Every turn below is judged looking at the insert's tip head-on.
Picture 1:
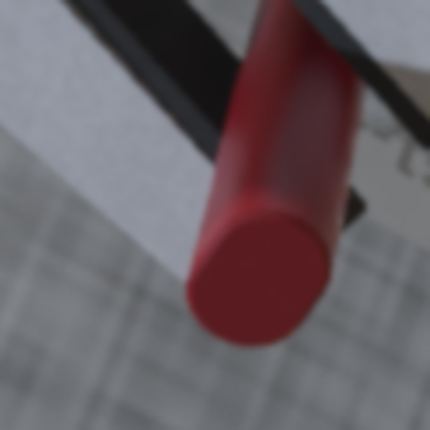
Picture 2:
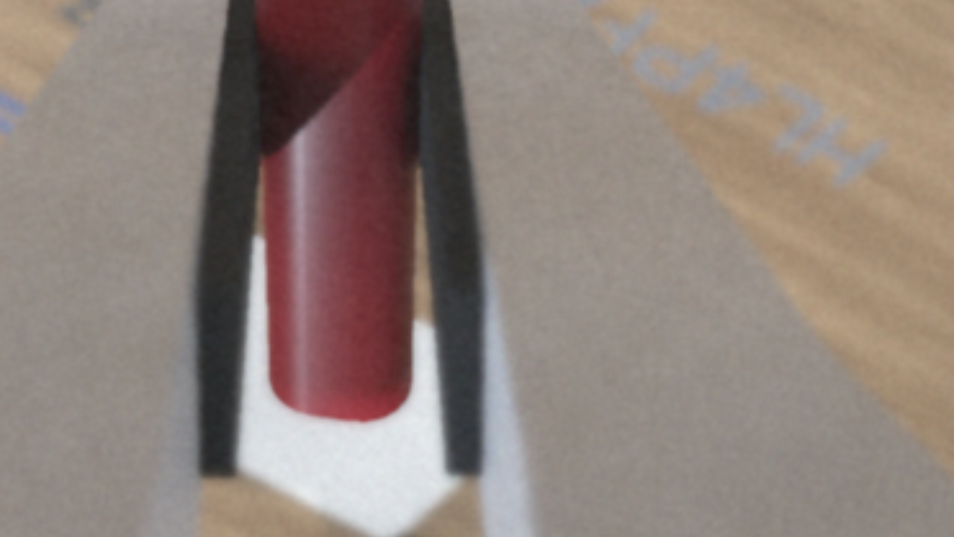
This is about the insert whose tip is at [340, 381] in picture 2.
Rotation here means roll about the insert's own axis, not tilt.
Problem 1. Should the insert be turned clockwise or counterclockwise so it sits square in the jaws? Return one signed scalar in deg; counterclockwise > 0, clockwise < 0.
-12
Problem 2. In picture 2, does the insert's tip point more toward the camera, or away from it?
Away
